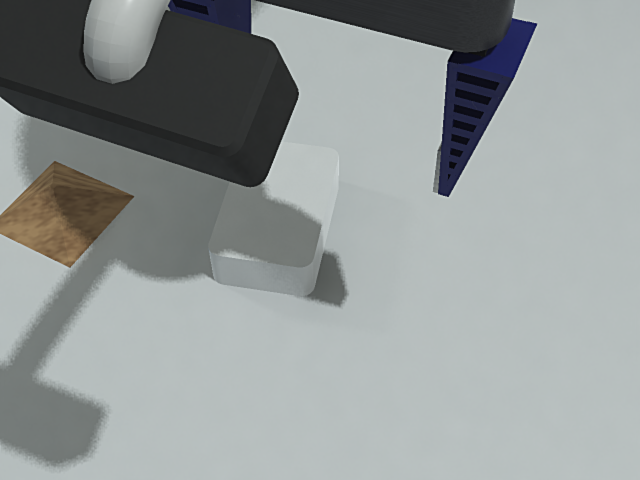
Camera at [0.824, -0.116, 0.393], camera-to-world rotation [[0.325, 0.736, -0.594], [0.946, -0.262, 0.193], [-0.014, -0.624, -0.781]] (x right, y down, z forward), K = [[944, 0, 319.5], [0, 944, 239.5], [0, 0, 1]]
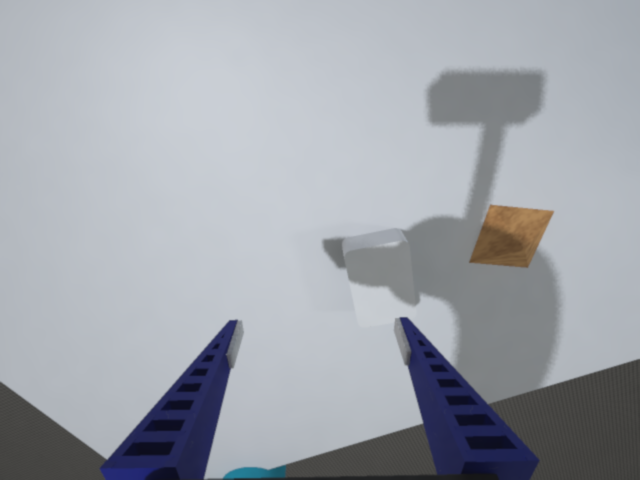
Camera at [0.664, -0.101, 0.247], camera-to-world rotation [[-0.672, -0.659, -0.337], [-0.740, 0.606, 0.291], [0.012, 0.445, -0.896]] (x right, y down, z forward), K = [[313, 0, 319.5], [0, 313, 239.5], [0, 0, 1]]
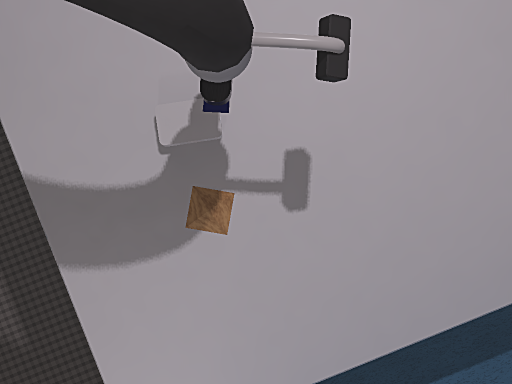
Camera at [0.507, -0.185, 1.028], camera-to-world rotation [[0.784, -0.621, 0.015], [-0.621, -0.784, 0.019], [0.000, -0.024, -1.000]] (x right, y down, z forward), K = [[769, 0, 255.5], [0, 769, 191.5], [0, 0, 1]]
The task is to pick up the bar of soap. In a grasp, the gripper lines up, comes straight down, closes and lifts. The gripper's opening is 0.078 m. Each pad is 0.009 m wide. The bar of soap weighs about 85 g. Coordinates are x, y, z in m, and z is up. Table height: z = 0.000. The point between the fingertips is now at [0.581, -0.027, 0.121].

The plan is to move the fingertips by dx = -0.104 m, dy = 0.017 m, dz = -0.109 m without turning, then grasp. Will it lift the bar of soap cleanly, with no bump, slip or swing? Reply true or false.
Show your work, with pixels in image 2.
Open fingertips: [337, 317] and [418, 316]
Their height above the table: 0.012 m
Way in: clear.
The fingers overlap it by 0.012 m from their tips.
They meet a corner or a slope.
That's too steep for friction to hold.
Answer: false
